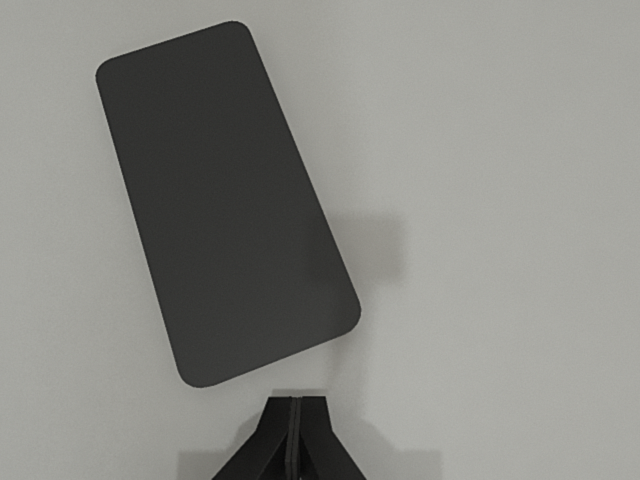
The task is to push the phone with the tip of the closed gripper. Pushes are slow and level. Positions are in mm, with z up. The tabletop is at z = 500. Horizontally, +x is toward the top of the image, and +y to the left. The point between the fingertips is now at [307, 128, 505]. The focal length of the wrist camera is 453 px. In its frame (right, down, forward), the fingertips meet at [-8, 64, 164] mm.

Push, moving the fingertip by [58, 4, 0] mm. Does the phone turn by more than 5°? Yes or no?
Yes

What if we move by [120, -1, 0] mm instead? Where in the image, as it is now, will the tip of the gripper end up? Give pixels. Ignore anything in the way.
[302, 120]
